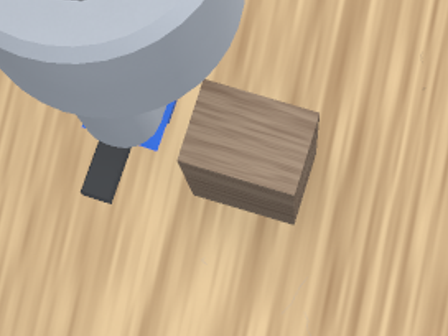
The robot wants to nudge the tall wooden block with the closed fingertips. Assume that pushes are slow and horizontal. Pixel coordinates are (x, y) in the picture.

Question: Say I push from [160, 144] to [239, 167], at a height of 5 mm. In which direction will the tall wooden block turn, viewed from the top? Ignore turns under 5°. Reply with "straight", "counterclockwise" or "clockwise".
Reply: straight
